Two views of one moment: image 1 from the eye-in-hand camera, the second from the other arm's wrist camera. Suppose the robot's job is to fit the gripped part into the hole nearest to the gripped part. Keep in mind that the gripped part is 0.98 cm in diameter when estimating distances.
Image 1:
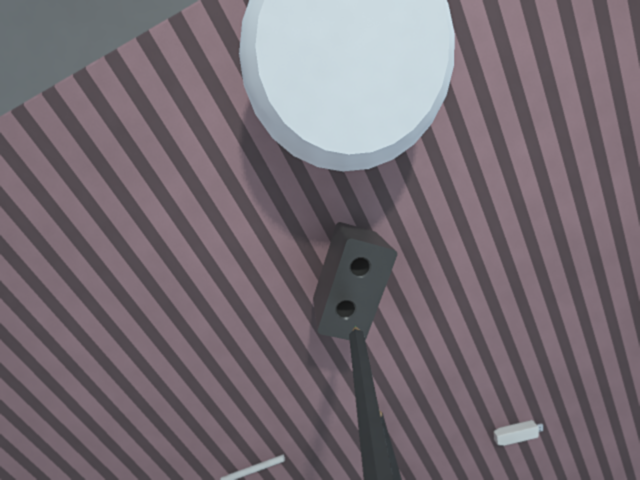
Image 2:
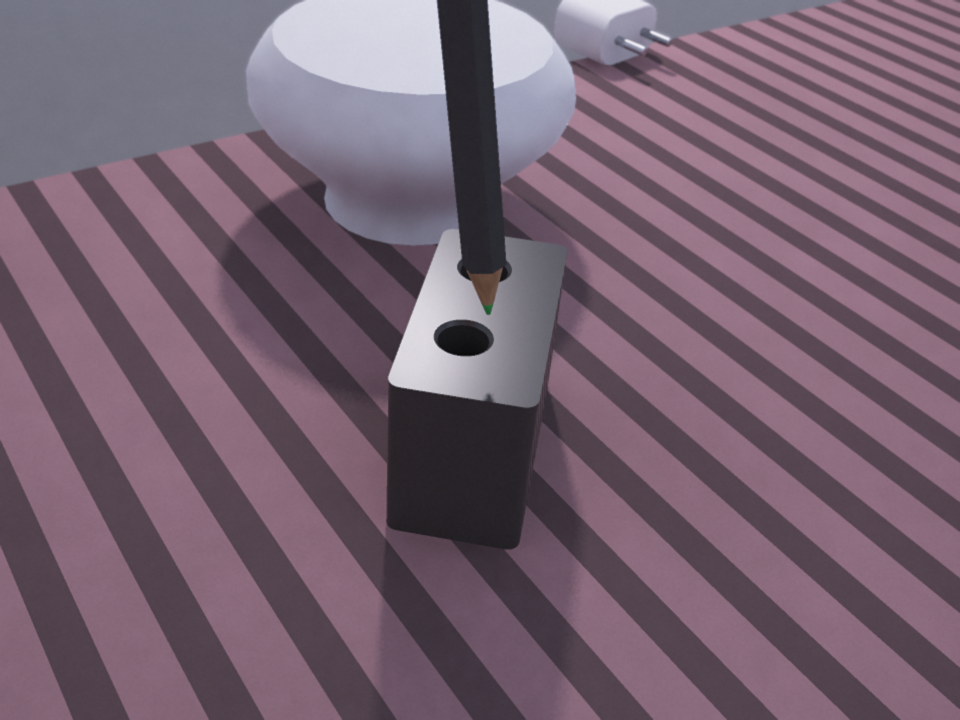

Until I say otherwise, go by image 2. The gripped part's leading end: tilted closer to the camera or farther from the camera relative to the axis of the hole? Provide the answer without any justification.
closer
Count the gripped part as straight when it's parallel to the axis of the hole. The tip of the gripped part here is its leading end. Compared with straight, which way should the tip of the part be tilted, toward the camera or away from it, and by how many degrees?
Away from the camera, 5.2°
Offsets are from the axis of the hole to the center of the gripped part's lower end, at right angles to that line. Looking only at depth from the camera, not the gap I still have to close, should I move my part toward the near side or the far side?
Toward the far side.
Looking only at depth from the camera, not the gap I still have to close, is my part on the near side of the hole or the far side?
It's on the near side.
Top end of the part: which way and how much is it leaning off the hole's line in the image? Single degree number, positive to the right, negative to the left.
-8.6°
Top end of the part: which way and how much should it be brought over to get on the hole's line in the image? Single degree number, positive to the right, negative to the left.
8.6°
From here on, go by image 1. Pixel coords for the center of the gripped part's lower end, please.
[355, 327]
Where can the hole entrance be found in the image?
[345, 309]
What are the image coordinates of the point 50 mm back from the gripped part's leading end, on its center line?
[362, 373]
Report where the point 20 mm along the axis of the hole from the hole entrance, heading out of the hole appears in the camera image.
[351, 326]
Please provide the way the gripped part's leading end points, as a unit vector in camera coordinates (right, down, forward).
[0.04, -0.16, 0.99]
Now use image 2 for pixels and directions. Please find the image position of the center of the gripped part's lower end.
[488, 314]
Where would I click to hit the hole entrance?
[463, 337]
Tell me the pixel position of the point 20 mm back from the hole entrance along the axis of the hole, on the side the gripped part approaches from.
[468, 266]
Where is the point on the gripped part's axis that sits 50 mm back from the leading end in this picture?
[470, 97]
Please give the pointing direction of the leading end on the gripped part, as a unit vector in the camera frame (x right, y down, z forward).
[0.08, 0.83, 0.55]
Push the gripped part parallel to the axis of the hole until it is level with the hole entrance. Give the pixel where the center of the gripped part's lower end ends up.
[484, 353]
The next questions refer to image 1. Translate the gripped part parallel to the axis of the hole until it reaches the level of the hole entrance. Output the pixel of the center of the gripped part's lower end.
[352, 318]
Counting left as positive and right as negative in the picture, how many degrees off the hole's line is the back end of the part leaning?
5.0°
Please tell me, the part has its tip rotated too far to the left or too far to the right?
Too far to the right.
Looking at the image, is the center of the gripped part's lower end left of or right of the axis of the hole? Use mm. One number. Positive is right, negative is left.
2.0
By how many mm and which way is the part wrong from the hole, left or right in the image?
2.0 mm right
